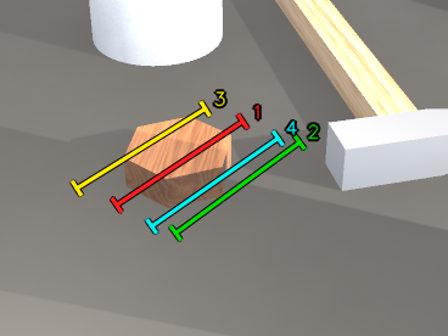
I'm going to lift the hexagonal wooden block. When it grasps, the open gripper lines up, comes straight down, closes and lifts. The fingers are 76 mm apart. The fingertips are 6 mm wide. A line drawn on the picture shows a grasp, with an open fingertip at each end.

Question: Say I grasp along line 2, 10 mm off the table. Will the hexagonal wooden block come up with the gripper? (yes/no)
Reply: no
